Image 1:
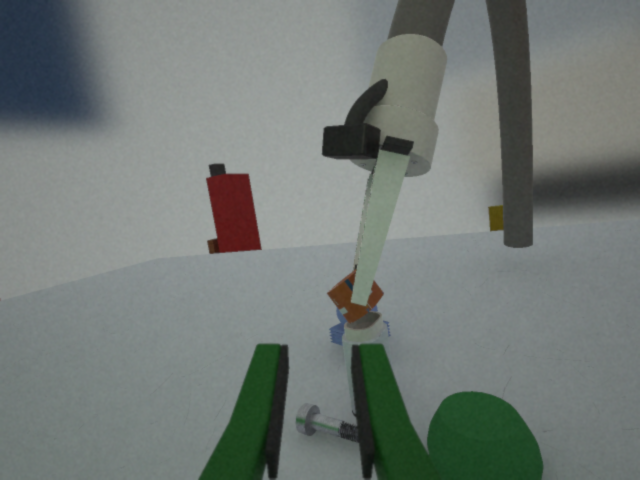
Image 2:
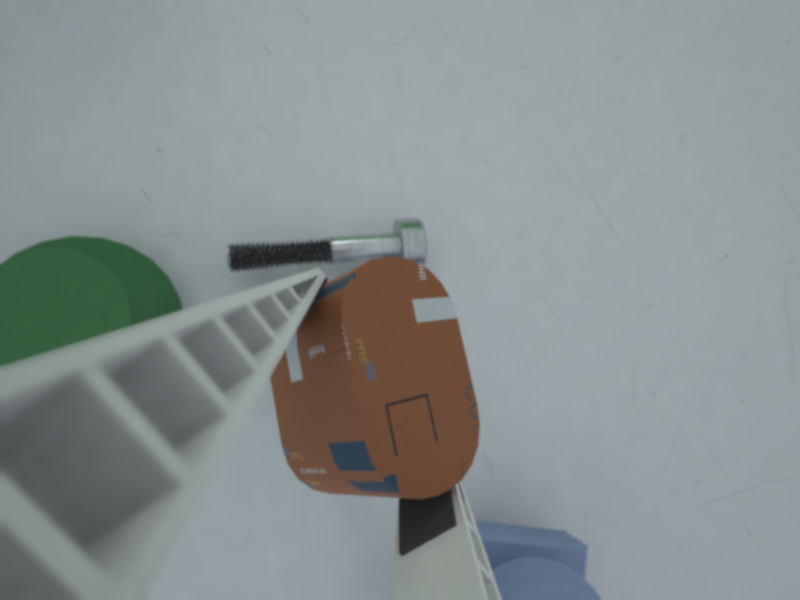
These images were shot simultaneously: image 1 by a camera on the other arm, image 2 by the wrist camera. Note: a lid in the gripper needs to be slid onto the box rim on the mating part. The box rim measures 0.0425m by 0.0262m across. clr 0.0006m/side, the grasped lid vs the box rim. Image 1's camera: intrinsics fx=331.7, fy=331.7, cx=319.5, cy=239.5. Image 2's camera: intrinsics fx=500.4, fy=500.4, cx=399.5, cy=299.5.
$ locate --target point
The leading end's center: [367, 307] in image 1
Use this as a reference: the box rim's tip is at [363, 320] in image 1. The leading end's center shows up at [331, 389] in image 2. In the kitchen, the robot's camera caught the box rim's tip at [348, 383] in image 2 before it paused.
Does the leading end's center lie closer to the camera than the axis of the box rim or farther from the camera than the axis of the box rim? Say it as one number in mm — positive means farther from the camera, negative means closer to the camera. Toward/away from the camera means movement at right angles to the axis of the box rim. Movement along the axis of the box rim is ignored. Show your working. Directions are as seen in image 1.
Leading end at [367, 307], box rim at [363, 320]
Gap along the axis ≈ 11.4 mm
Pushed straight on, it lands at [368, 320]
Its miss has a component of 0.8 px closer to the camera
Scale that way ≈ 0.44 px/mm
Offset = 0.8 / 0.44 = 1.8 mm
=> -1.8
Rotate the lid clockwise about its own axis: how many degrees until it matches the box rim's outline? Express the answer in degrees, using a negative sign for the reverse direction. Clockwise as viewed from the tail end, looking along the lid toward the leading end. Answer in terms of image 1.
+3
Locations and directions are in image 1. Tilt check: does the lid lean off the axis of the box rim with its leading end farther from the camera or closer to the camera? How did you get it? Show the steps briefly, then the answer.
If it were straight, the lid would be seen about 70° from end-on
It's seen about 81° from end-on
Its tail end leans 81 - 70 = 11° farther from the camera, so its leading end points closer to the camera
=> closer
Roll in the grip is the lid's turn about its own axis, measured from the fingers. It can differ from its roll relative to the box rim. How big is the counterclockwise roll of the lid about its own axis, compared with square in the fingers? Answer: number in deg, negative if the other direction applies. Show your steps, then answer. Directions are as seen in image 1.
Across its leading end, its midline runs from [354, 315] to [380, 299]
Square in the fingers, that would run from [352, 318] to [381, 296]
So it's rolled about 31° clockwise
=> -31
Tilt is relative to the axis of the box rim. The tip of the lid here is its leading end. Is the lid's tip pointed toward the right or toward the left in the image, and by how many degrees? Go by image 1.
Toward the right, 30°
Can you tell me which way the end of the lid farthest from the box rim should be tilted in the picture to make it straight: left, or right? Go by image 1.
Right
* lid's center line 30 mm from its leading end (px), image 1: [345, 279]
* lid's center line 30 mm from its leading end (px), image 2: [412, 371]
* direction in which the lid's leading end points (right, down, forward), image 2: [-0.64, 0.25, 0.73]
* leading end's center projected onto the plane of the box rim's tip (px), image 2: [329, 387]
